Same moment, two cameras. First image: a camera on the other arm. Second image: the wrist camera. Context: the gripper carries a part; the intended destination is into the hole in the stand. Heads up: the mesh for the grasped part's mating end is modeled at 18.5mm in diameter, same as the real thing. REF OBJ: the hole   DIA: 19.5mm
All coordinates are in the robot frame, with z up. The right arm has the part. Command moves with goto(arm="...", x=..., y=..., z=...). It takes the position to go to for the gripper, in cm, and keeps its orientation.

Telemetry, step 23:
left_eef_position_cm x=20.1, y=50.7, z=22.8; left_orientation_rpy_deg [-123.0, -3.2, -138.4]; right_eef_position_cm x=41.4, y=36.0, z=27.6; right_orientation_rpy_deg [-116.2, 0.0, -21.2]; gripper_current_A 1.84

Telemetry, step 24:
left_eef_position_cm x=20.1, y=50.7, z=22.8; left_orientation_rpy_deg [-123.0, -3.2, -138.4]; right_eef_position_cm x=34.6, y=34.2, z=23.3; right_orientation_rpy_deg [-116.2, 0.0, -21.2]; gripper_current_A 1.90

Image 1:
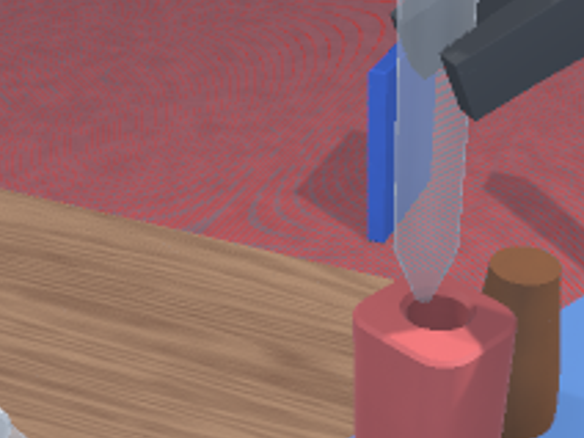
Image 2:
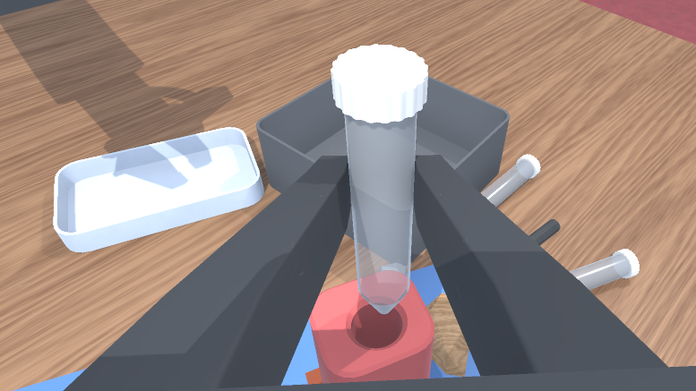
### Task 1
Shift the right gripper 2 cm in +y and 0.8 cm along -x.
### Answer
goto(arm="right", x=33.8, y=36.2, z=23.3)
